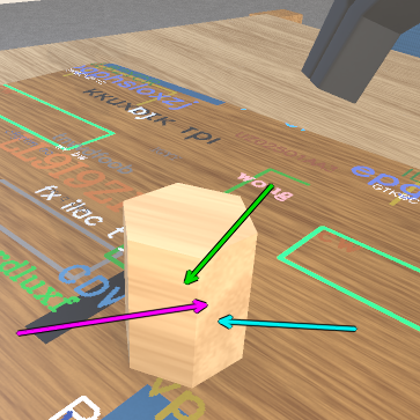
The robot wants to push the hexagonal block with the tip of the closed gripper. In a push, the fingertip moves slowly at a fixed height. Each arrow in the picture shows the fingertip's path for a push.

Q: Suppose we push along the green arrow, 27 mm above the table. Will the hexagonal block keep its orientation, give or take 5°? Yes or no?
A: No
